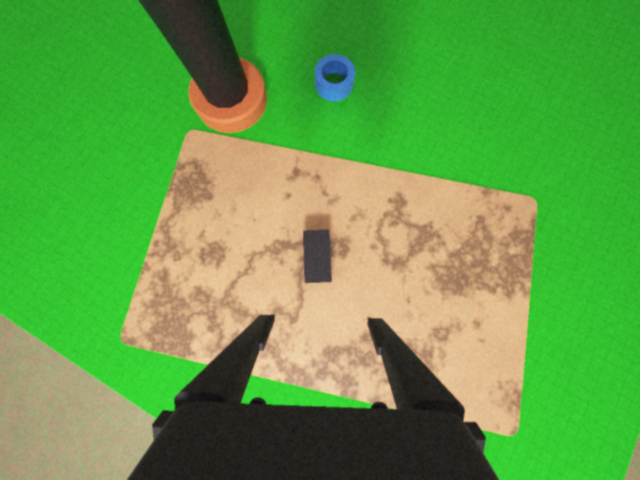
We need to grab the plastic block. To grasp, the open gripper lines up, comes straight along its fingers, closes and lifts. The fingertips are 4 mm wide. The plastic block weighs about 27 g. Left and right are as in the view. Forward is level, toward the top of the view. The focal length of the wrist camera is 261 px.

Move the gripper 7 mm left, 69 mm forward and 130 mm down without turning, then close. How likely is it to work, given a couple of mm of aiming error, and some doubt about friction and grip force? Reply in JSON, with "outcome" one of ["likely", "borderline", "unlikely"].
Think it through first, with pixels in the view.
Open fingertips: [291, 237] and [338, 239]
Their height above the table: 11 mm
Way in: clear.
The fingers overlap it by 9 mm from their tips.
Width at the pads: 28 mm
Once gripped, the pads press on it about 5° from head-on.
Weight: about 27 g
Center of mass: [317, 256]
The pads can hold that.
Answer: {"outcome": "likely"}
